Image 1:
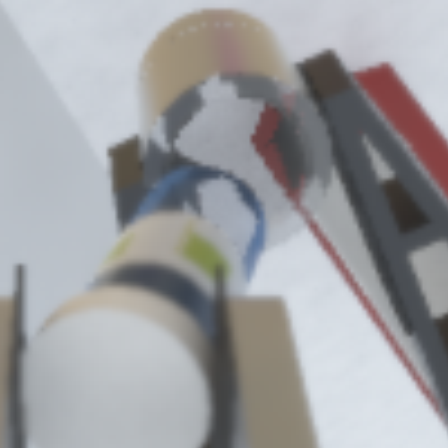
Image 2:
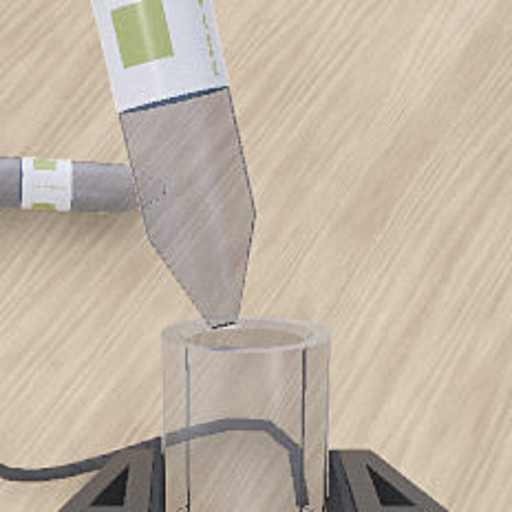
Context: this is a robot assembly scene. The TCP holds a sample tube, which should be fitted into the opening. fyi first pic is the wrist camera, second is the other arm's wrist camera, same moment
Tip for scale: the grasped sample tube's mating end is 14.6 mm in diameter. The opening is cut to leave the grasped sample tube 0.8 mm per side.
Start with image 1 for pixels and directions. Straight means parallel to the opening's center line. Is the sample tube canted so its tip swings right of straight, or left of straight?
Right
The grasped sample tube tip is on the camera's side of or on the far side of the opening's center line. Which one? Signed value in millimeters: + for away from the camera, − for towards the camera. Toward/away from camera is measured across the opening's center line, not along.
+2.0
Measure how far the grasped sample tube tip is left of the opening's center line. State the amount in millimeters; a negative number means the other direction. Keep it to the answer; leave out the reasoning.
+2.7
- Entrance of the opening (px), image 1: [238, 166]
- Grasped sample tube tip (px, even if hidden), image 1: [221, 192]
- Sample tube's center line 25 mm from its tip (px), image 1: [183, 264]
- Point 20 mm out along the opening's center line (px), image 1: [253, 221]
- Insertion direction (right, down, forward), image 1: [0.00, -0.44, 0.90]
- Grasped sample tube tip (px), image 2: [224, 325]
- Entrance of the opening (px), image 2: [245, 332]
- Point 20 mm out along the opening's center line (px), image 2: [246, 179]
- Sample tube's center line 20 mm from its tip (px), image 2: [189, 173]
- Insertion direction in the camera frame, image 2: [0.01, 0.94, 0.35]
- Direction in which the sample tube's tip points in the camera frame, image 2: [0.23, 0.94, 0.26]
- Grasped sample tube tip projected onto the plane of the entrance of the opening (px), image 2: [224, 335]
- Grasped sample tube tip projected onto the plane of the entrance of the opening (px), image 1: [220, 188]
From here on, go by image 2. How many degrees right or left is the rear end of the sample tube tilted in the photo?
12.8° left.
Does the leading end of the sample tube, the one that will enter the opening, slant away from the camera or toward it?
toward
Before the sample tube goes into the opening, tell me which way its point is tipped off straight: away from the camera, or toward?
Toward
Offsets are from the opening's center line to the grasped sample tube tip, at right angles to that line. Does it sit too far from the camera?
No.
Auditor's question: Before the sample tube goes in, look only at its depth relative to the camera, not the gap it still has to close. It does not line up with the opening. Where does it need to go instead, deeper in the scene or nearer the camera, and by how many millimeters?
Deeper in the scene, 1.7 mm
